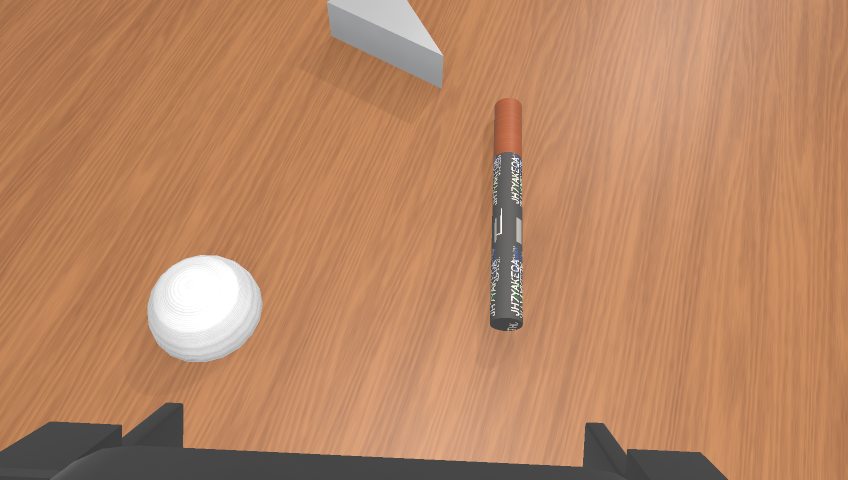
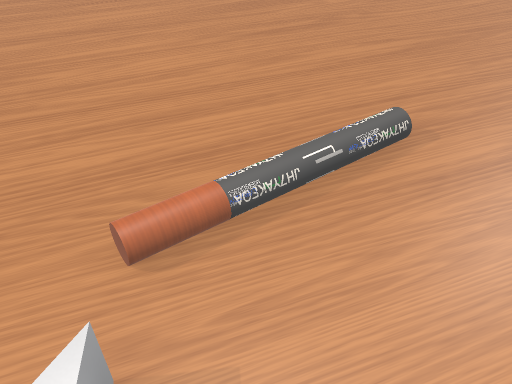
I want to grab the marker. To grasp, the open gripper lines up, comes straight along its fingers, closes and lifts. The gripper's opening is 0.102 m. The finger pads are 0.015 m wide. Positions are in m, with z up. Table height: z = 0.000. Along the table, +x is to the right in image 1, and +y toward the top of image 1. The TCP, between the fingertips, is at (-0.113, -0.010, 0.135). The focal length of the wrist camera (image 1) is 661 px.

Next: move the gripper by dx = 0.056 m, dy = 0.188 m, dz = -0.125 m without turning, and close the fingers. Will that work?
Yes.

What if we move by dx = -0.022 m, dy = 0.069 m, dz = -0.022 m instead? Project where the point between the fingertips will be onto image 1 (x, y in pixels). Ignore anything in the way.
(327, 249)

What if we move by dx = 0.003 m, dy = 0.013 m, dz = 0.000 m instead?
(394, 392)

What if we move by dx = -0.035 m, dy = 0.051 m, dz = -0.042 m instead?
(292, 322)

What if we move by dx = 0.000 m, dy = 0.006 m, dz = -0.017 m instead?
(386, 435)

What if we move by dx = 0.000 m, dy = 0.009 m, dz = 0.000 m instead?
(383, 408)

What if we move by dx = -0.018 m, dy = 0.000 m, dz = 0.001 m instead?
(310, 441)

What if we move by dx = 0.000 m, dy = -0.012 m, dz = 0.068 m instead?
(362, 416)
